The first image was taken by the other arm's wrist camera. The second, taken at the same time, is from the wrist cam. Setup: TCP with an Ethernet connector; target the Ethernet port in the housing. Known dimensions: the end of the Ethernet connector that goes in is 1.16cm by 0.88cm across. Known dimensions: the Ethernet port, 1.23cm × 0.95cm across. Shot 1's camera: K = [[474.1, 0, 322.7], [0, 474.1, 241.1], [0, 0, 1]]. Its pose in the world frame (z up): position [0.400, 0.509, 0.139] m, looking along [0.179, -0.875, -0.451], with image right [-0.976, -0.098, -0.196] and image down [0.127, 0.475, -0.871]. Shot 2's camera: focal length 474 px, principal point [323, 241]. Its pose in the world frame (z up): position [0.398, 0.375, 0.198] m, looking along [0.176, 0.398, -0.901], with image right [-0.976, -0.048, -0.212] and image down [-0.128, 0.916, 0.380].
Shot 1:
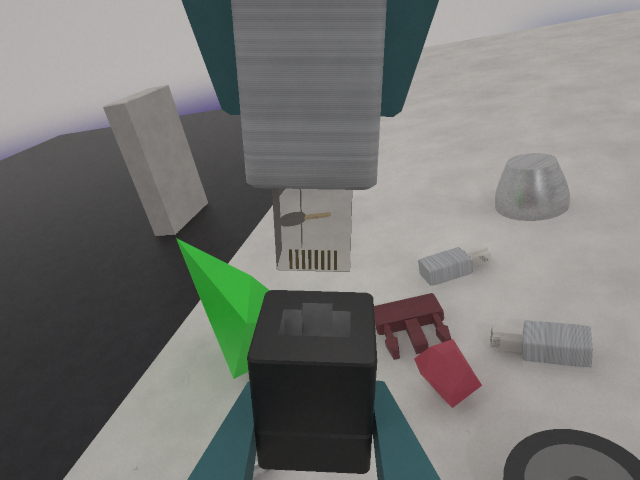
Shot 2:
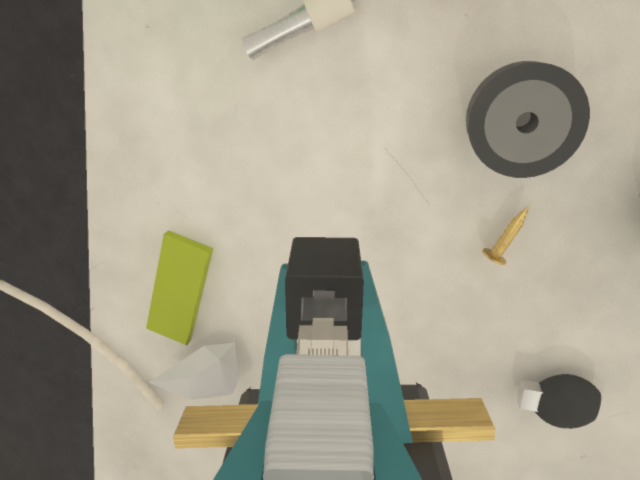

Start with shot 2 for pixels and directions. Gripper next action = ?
It's lined up and straight, so push it straight in.
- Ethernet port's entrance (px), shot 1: [315, 322]
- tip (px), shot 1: [314, 261]
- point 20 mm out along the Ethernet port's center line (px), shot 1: [314, 220]
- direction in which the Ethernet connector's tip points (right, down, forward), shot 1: [0.00, 0.88, 0.48]
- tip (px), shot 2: [323, 336]
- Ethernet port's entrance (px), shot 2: [324, 309]
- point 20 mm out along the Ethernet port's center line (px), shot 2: [322, 354]
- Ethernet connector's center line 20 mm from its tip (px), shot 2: [321, 392]
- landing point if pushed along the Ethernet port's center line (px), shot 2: [324, 309]
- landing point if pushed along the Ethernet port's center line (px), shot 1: [315, 322]
